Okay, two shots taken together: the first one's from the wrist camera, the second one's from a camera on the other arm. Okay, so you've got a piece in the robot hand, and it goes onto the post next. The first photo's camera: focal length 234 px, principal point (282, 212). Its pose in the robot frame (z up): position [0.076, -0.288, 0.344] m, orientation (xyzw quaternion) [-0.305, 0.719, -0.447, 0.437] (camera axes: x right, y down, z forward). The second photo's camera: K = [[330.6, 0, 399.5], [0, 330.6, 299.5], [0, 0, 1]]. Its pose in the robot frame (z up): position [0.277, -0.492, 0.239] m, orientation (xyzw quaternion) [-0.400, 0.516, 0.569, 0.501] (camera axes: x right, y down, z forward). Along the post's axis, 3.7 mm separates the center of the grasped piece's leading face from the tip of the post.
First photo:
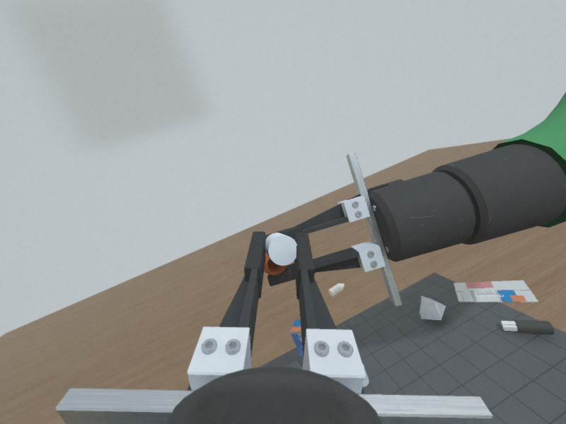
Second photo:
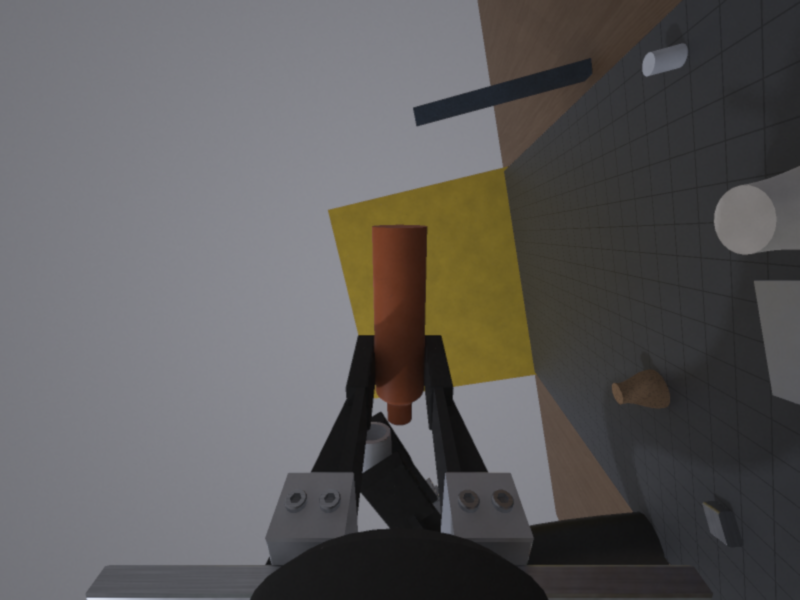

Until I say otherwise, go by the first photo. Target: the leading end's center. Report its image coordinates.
(276, 245)
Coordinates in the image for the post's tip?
(274, 264)
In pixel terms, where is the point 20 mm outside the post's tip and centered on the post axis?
(275, 270)
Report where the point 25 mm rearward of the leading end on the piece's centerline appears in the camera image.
(283, 250)
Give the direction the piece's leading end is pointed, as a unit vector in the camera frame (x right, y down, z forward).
[-0.18, 0.03, 0.98]
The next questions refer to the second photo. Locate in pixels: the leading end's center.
(371, 432)
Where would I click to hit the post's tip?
(399, 418)
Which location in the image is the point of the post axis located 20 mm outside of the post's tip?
(399, 452)
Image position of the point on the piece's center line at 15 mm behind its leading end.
(373, 460)
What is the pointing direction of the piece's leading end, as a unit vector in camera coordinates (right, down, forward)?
[-0.03, -0.98, -0.17]
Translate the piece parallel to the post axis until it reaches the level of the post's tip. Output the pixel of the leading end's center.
(371, 425)
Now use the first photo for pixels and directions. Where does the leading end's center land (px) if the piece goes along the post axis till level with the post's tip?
(276, 244)
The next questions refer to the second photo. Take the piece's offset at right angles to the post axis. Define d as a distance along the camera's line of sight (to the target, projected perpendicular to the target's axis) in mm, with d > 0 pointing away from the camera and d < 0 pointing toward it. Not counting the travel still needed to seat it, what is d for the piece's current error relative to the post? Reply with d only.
-4.9
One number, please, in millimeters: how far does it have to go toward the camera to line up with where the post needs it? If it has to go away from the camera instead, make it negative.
-4.9 mm
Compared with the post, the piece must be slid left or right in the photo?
Right
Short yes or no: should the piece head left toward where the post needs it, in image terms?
No
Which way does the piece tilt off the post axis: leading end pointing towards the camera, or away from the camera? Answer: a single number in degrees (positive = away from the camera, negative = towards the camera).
6
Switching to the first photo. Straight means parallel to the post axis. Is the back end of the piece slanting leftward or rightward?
It slants rightward.
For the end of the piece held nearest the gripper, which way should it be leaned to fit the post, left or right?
left
